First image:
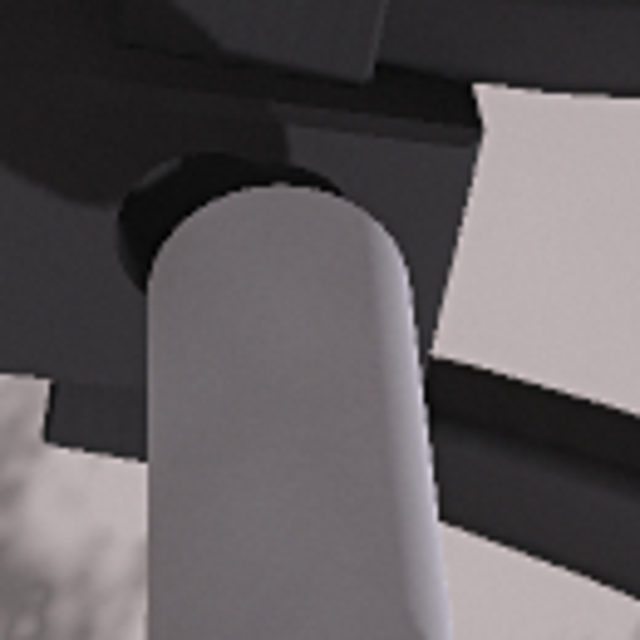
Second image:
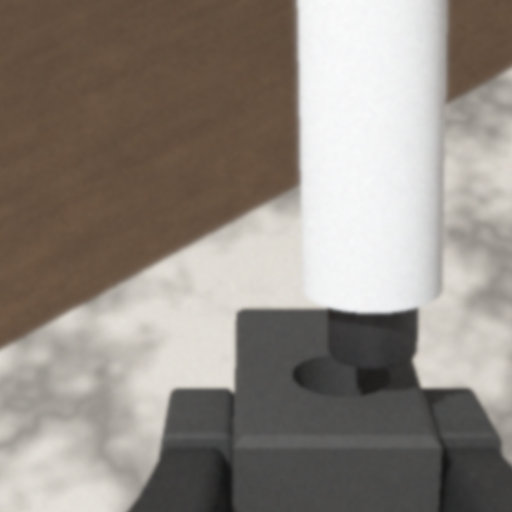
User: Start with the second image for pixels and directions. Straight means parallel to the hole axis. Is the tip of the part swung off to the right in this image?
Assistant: Yes.

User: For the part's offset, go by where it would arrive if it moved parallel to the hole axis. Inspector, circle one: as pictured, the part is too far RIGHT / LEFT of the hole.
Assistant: Right

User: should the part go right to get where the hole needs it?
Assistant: no

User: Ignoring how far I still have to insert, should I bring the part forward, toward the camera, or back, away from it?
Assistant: I should bring it back.
